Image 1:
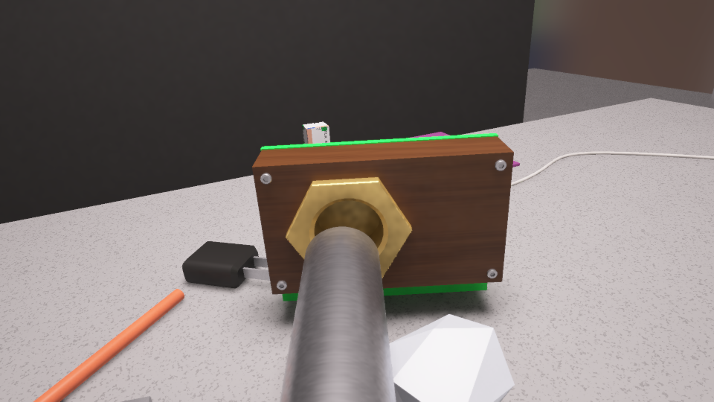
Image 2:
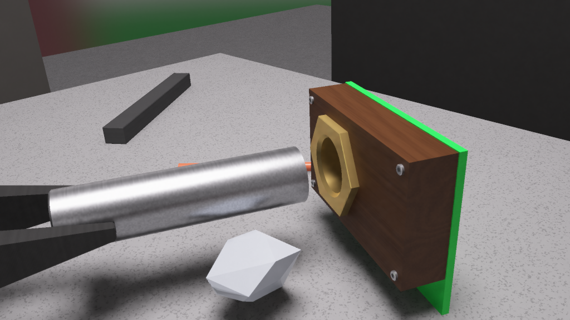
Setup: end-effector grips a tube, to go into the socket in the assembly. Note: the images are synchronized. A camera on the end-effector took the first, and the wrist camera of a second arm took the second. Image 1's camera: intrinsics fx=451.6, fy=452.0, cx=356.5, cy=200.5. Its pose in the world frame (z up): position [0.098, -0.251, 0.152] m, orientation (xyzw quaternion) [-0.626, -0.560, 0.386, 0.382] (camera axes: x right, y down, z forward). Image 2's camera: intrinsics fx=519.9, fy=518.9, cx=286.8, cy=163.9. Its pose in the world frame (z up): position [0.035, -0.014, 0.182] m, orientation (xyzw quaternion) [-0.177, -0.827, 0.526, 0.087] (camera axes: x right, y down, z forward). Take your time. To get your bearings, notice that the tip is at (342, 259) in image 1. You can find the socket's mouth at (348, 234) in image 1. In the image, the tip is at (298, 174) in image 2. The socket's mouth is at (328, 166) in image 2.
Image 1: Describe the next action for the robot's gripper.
Move the tube 3 mm right and 3 mm towards the camera. Then slide it straight in.
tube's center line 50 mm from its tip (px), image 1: (339, 342)
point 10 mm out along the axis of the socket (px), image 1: (348, 245)
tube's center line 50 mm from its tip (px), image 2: (209, 191)
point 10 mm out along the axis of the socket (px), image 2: (311, 169)
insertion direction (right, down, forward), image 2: [0.94, -0.18, 0.28]
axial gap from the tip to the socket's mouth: 17 mm
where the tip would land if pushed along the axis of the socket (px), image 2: (326, 168)
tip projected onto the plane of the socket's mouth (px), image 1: (342, 240)
